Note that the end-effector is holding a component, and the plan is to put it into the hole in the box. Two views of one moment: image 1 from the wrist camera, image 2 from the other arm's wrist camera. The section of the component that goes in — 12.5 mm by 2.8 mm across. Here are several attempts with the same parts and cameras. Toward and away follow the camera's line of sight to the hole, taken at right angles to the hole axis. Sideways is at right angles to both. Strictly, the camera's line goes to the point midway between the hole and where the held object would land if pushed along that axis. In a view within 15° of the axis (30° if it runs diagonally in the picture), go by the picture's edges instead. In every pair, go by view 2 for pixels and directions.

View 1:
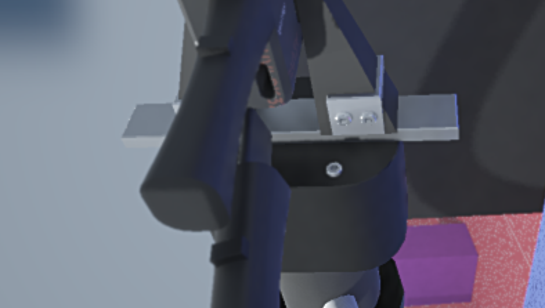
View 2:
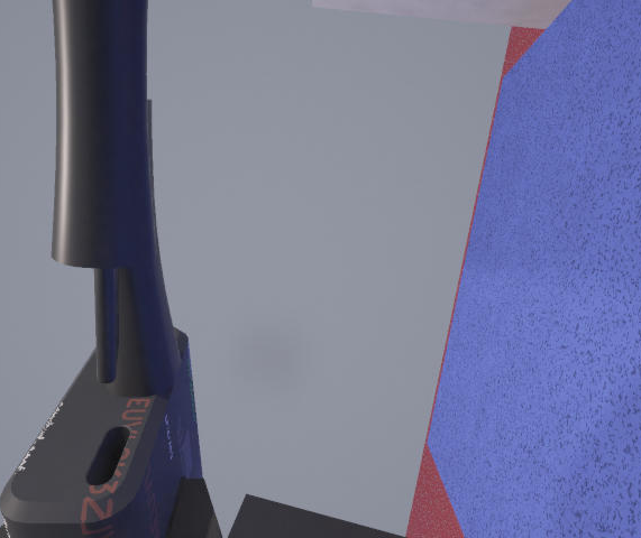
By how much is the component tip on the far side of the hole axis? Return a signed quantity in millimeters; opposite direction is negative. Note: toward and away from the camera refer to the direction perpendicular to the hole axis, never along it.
1.4

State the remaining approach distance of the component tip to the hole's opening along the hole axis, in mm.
16.3 mm

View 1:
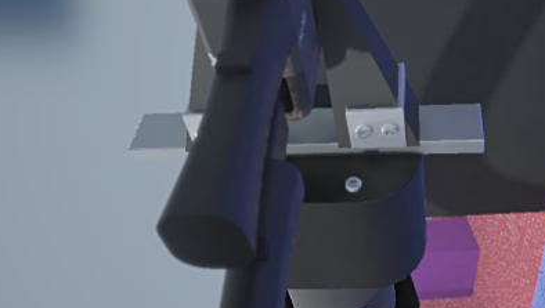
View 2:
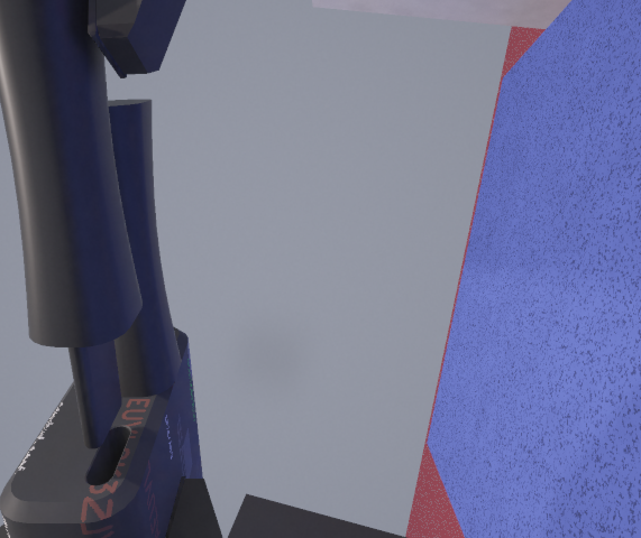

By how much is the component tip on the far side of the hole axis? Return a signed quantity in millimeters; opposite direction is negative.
-0.2

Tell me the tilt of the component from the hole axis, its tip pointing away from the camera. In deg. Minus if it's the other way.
1

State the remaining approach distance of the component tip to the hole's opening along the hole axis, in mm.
6.1 mm

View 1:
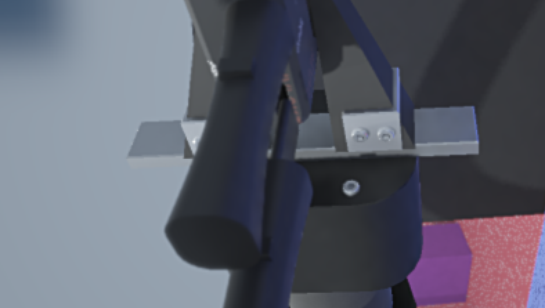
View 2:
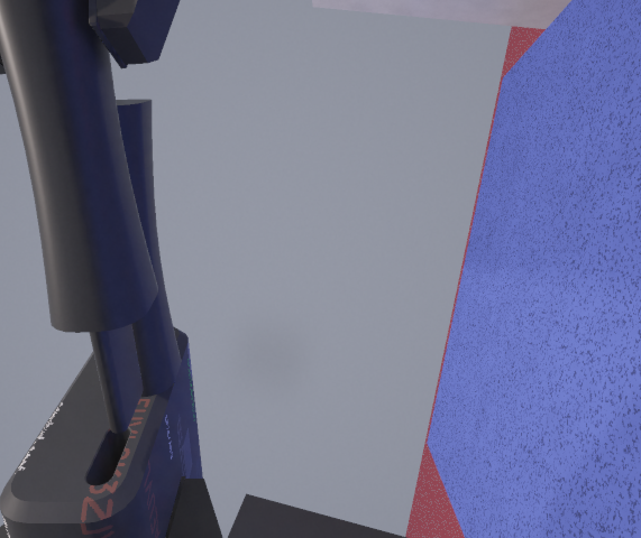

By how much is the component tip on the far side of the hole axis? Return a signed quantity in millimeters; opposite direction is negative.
0.8

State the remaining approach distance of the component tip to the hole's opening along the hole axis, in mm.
7.1 mm

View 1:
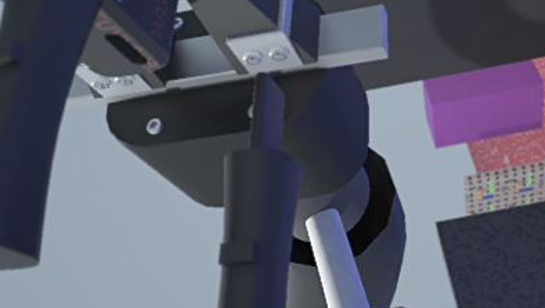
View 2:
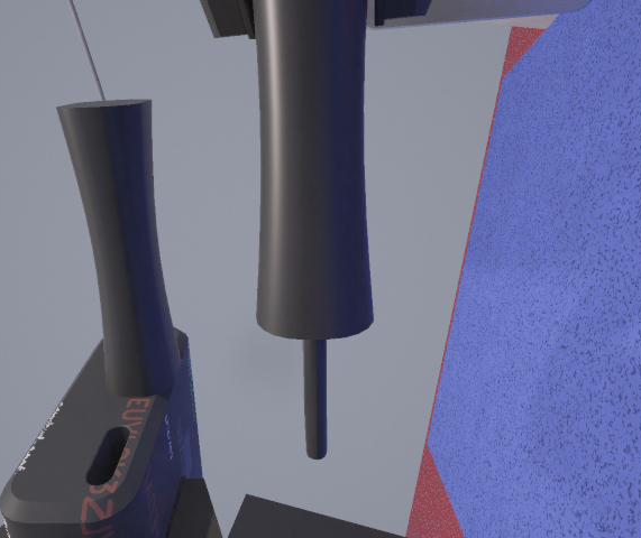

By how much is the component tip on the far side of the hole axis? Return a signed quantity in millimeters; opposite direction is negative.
-14.5

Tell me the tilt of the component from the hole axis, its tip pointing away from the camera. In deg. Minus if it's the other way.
0

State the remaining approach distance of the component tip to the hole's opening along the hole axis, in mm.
11.0 mm
